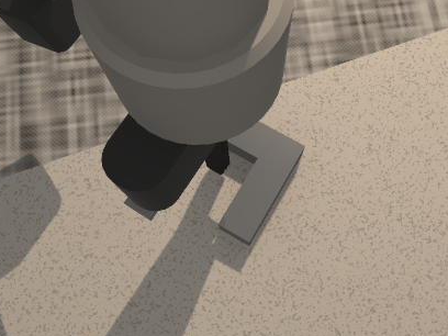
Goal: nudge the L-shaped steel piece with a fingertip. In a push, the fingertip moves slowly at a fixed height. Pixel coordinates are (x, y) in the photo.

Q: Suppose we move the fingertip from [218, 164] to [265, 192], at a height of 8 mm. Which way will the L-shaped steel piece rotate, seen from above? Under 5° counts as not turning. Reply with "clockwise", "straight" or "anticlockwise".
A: anticlockwise
